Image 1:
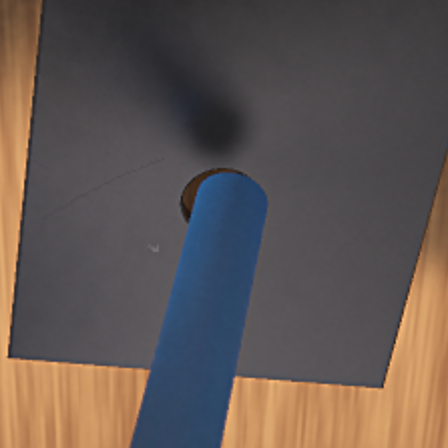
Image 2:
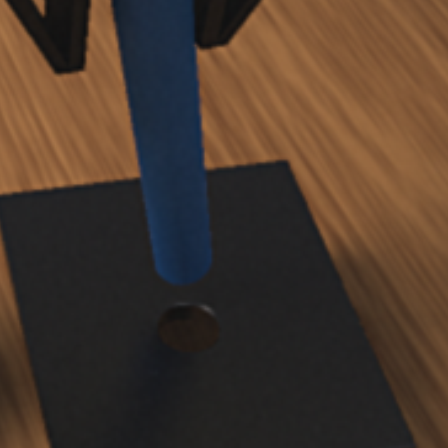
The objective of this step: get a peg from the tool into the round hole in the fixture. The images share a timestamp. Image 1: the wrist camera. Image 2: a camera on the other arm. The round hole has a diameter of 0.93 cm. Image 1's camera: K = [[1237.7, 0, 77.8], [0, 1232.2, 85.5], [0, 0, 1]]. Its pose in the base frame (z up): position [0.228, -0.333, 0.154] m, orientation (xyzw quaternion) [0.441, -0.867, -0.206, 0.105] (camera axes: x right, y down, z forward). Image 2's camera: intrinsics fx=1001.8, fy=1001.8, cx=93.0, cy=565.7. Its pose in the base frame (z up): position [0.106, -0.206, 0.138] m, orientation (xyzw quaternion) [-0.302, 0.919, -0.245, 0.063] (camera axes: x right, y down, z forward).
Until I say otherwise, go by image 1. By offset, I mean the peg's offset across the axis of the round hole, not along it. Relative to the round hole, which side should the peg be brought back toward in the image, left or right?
Left
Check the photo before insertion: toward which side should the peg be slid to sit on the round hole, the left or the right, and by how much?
The left, 1.4 mm
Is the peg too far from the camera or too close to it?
Too close to the camera, by 5.3 mm.
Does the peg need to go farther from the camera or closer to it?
Farther from the camera, by 5.3 mm.
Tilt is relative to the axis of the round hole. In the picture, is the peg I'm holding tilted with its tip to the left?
No
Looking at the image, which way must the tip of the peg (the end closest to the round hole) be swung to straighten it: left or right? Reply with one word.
left
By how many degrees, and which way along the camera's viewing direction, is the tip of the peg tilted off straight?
6.1° toward the camera
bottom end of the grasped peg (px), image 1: (232, 200)
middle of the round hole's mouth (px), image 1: (220, 202)
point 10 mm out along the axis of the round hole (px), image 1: (229, 249)
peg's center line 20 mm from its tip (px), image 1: (203, 327)
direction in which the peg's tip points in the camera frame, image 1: [0.24, -0.57, 0.78]
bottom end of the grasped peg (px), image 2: (183, 259)
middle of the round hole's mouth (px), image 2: (188, 326)
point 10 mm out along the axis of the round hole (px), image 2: (196, 276)
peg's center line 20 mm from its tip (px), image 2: (172, 169)
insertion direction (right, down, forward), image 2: [-0.03, 0.49, 0.87]
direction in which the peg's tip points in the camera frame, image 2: [0.15, 0.27, 0.95]
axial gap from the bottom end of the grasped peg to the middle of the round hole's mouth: 8.1 mm
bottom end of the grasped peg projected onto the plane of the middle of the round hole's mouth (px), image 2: (177, 300)
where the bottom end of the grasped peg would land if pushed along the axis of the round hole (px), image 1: (224, 164)
